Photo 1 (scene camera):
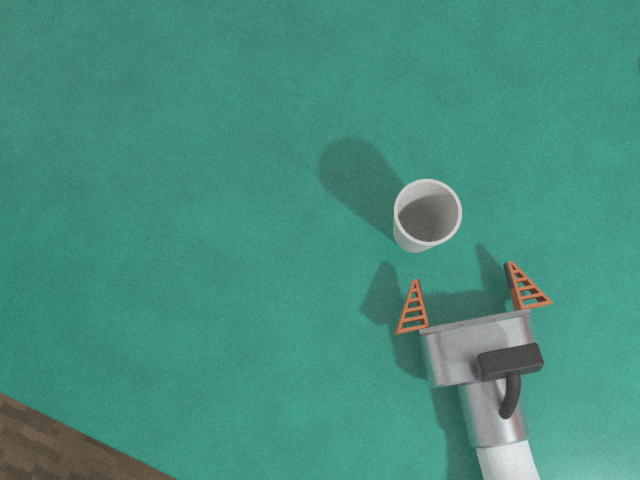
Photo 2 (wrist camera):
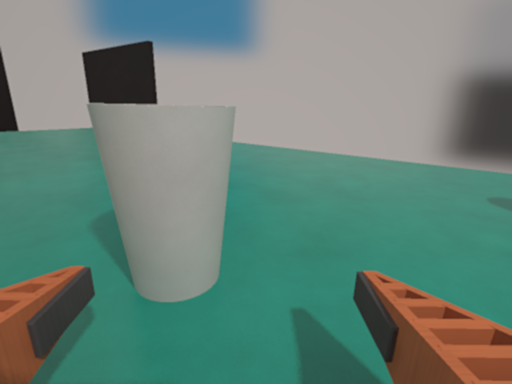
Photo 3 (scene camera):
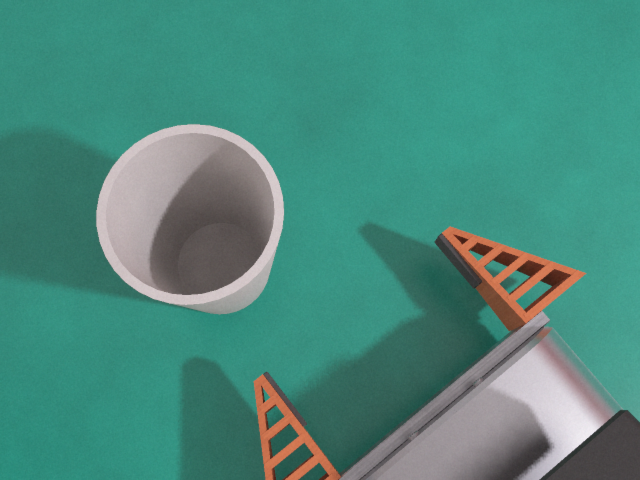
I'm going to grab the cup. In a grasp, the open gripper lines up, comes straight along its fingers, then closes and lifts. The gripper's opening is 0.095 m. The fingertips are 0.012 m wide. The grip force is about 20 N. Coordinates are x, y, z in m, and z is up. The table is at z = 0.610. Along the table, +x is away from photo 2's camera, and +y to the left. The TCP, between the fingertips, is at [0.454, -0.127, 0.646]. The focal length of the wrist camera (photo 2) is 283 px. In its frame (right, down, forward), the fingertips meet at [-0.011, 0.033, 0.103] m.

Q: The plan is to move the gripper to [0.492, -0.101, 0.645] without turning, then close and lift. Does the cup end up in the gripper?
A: No

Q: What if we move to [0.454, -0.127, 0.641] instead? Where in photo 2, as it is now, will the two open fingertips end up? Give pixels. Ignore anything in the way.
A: [95, 292] and [352, 296]

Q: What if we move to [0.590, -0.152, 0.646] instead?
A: [214, 183] and [329, 185]

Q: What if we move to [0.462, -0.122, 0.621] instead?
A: [99, 320] and [326, 324]
